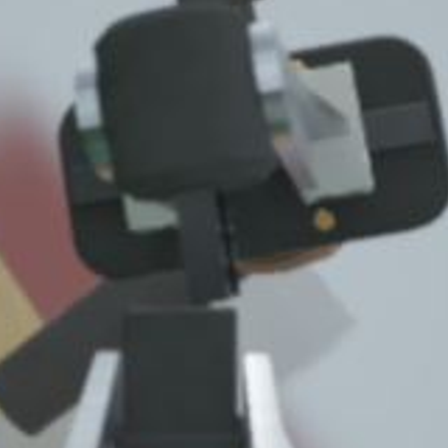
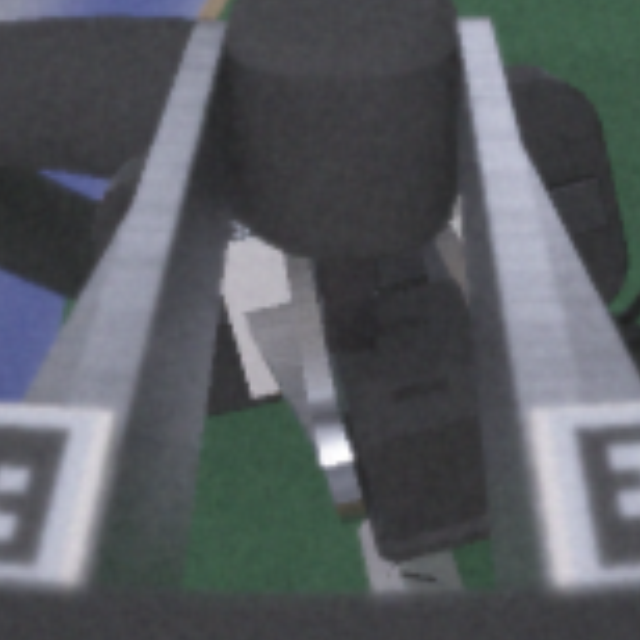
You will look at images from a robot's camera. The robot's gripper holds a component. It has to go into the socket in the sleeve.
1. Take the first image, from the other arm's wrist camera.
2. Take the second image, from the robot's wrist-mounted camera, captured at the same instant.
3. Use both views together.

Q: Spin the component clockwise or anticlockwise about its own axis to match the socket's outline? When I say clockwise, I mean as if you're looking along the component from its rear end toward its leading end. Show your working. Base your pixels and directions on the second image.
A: Across its leading end, its midline runs from (328, 319) to (376, 318)
Matched to the socket, that would run from (328, 321) to (375, 316)
So it's rolled about 10° clockwise
So: Anticlockwise
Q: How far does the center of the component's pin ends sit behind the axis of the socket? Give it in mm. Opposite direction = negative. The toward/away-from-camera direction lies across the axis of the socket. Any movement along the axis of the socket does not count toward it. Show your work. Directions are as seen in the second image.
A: The second image: leading end at (352, 318), socket at (410, 356)
The first image: leading end at (217, 301), socket at (182, 309)
Let g be the gap along the axis, d the offset away from the second image's camera, and s the offset to the right in the second image
s ≈ -6.1 mm
In the second image it looks 6.6 mm out along the axis: 0.73 g + 0.69 d + 0.02 s = 6.6
In the first image it looks 1.4 mm out along the axis: 1.0 g - 0.04 d = 1.4
Solving: g = 1.7 mm, d = 7.9 mm
So: 7.9
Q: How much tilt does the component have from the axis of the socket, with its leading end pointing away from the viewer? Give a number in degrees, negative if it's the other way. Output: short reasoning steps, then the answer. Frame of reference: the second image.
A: If it were straight, the component would be seen about 49° from end-on
It's seen about 50° from end-on
Its rear end leans 50 - 49 = 1° away from the viewer, so its leading end points toward the viewer
So: -1
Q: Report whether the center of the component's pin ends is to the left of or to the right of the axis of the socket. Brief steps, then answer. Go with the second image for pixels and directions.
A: Leading end at (352, 318), socket at (410, 356)
Gap along the axis ≈ 1.7 mm
Pushed straight in, it lands at (354, 328)
Its miss has a component of 47.3 px to the left
Scale that way ≈ 7.69 px/mm
Offset = 47.3 / 7.69 = 6.2 mm
So: Left
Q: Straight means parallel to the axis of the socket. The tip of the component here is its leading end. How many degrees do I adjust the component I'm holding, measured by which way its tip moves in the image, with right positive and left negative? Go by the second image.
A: 9°
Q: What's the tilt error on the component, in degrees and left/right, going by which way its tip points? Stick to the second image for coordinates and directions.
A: 9° left
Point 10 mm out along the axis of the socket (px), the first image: (182, 252)
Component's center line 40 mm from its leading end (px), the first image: (178, 65)
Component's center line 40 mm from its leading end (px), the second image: (343, 55)
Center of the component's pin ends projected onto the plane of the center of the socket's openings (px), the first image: (217, 311)
